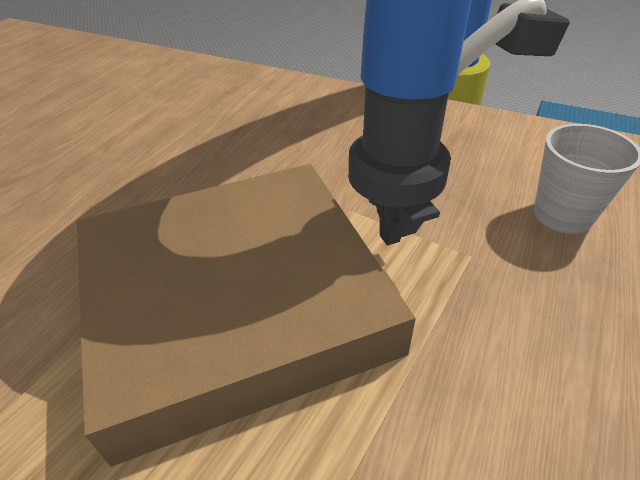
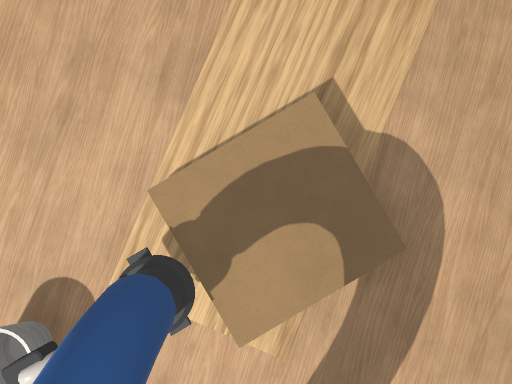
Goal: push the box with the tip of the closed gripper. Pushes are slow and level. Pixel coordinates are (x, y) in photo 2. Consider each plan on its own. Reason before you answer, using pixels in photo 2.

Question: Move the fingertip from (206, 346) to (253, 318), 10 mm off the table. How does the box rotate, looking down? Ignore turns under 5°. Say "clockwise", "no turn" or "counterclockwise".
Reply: Center of mass: (276, 218)
Looking along the push, its line passes 81 mm right of the center of mass.
Pushing on the right turns it counterclockwise.
Answer: counterclockwise

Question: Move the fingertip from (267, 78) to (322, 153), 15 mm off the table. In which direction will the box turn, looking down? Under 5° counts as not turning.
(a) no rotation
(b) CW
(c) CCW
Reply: Center of mass: (276, 218)
Looking along the push, its line passes 83 mm left of the center of mass.
Pushing on the left turns it clockwise.
Answer: b

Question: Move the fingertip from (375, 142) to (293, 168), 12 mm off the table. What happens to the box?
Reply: Center of mass: (276, 218)
Looking along the push, its line passes 46 mm right of the center of mass.
Pushing on the right turns it counterclockwise.
Answer: It slides, and turns counterclockwise by about 10° (seen from above).

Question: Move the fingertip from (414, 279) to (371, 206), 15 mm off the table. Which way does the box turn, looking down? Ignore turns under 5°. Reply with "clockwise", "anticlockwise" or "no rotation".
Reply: Center of mass: (276, 218)
Looking along the push, its line passes 96 mm right of the center of mass.
Pushing on the right turns it counterclockwise.
Answer: anticlockwise

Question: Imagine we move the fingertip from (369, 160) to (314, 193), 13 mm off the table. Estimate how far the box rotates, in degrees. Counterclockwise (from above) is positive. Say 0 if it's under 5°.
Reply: Center of mass: (276, 218)
Looking along the push, its line passes 1 mm right of the center of mass.
That leaves almost no lever to turn it.
Answer: 0

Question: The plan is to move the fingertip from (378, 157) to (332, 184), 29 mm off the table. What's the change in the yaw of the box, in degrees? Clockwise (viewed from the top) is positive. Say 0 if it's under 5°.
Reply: Center of mass: (276, 218)
Looking along the push, its line passes 1 mm right of the center of mass.
That leaves almost no lever to turn it.
Answer: 0
